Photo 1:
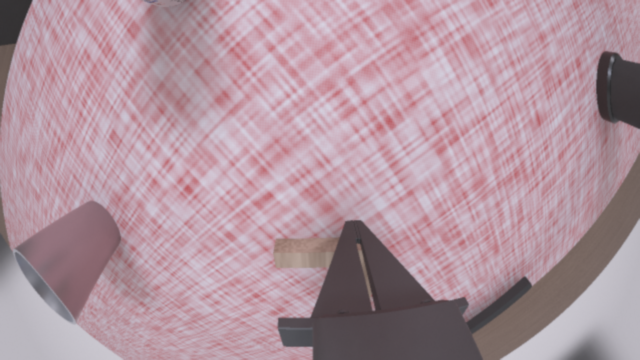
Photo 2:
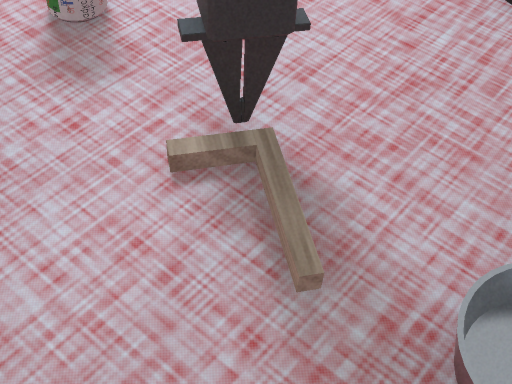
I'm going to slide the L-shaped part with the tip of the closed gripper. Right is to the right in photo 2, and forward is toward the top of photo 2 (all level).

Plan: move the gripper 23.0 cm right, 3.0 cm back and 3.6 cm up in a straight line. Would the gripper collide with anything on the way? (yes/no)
no
